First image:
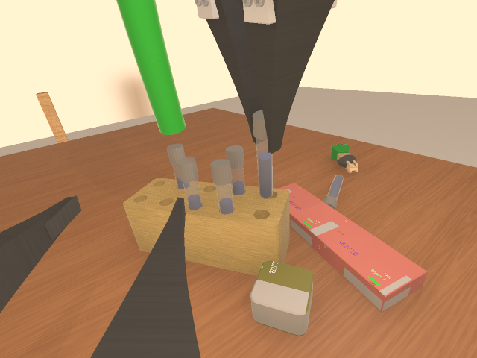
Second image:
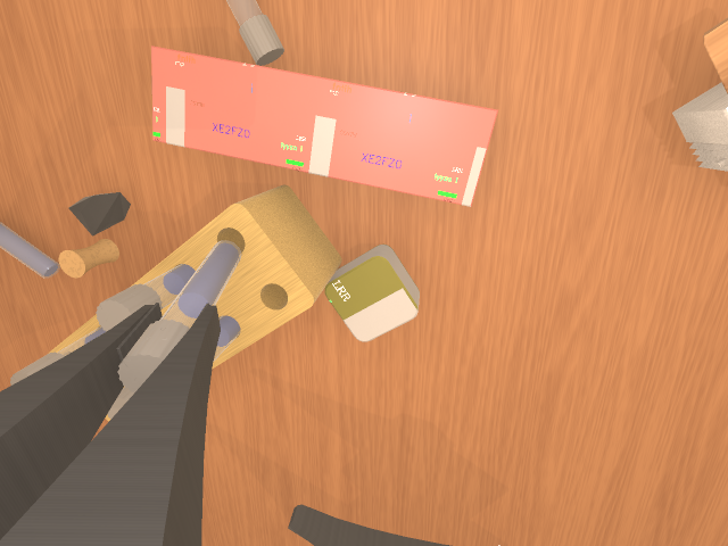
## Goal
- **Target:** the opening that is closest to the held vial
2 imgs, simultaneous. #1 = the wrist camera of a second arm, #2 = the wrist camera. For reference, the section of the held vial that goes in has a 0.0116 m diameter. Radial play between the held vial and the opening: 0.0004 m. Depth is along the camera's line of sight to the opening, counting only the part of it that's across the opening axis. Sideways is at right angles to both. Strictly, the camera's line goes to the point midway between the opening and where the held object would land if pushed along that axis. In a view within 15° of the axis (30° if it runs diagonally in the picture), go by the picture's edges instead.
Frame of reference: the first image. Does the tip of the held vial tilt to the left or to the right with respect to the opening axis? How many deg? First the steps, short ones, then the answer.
Tip at [265, 194]
50 mm back along its center line: [264, 145]
If it were straight, that would be at [262, 138]
The difference has a component of 1.2 px to the right
At about 1.36 px/mm, that's 1.2 / 1.36 = 0.9 mm
Its rear end leans asin(0.9 / 50) = 1° that way, so its tip points to the left
Final answer: left, 1°
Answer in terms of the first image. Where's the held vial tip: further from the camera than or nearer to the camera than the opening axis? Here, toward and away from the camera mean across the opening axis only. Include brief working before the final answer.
The first image: tip at [265, 194], opening at [270, 194]
The second image: tip at [227, 252], opening at [230, 242]
Let g be the gap along the axis, d the offset away from the first image's camera, and s the offset to the right in the first image
s ≈ -3.8 mm
In the first image it looks 0.3 mm out along the axis: 0.85 g + 0.52 d + 0.01 s = 0.3
In the second image it looks 2.9 mm across the axis (down is positive): -0.93 d - 0.37 s = 2.9
Solving: g = 1.4 mm, d = -1.6 mm
Final answer: nearer
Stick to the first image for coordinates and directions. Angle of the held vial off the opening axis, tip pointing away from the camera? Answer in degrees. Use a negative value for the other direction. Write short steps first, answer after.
If it were straight, the held vial would be seen about 59° from end-on
It's seen about 45° from end-on
Its rear end leans 59 - 45 = 14° nearer to the camera, so its tip points further from the camera
Final answer: 14
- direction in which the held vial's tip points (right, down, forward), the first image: [0.09, 0.75, 0.65]
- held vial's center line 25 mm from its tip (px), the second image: [209, 281]
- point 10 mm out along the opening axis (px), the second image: [218, 249]
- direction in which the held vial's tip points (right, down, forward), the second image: [-0.03, -0.47, 0.88]
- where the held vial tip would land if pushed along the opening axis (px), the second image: [229, 251]
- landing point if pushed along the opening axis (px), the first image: [266, 195]
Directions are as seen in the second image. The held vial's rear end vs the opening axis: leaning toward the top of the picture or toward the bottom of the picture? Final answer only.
down
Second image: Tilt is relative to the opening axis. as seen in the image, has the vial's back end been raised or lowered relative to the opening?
it's been lowered.
